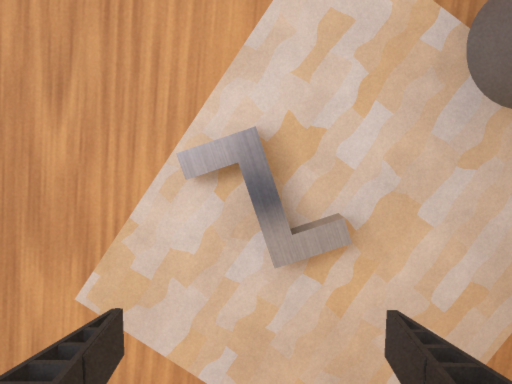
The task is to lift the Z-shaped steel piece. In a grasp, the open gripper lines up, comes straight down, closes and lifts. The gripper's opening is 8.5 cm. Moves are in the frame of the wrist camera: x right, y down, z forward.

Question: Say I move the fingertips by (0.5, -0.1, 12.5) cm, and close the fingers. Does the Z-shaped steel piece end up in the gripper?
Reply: No.

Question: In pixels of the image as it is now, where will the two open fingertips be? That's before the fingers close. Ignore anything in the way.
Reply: (195, 261) and (329, 262)

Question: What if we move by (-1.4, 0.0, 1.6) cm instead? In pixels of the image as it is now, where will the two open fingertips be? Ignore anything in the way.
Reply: (99, 316) and (332, 317)

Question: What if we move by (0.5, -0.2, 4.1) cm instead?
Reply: (166, 292) and (366, 294)

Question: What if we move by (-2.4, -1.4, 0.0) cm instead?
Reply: (49, 287) and (311, 289)

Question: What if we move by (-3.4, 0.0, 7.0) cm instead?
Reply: (100, 283) and (271, 284)

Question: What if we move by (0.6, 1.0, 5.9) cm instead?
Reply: (177, 309) and (357, 310)

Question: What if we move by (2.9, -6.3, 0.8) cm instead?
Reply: (215, 140) and (461, 142)

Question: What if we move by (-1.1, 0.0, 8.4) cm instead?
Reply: (154, 277) and (314, 278)

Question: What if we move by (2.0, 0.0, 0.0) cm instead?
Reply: (186, 331) and (448, 333)
